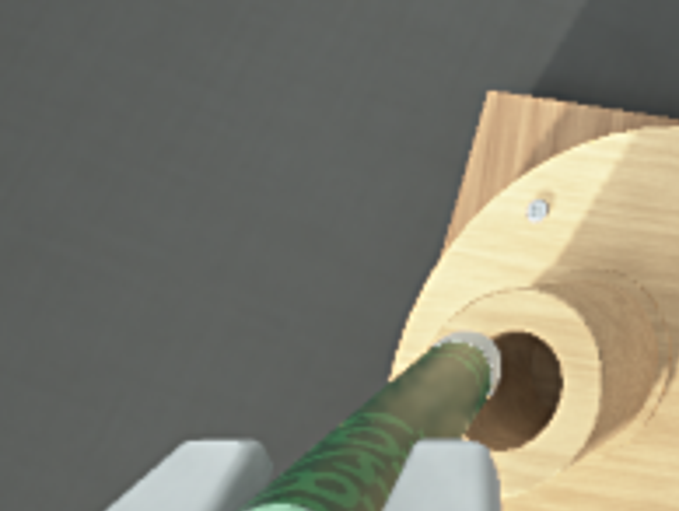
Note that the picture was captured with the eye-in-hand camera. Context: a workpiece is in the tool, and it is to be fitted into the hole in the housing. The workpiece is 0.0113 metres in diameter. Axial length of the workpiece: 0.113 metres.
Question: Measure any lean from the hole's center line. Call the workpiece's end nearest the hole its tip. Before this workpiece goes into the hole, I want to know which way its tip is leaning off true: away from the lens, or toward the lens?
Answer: Away from the lens
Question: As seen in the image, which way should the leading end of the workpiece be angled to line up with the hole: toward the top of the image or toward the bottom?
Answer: bottom
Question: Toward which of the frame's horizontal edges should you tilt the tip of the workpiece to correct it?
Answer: Toward the bottom edge
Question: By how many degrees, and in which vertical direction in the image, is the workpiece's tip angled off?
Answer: 7° up
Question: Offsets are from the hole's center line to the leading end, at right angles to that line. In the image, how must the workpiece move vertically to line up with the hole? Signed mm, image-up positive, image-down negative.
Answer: -4.7 mm
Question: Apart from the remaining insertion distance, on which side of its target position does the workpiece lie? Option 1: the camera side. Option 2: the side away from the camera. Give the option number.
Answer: 2
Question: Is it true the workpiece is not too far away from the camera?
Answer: No
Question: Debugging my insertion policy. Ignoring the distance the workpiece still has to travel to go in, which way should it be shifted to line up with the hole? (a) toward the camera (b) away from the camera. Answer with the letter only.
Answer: a
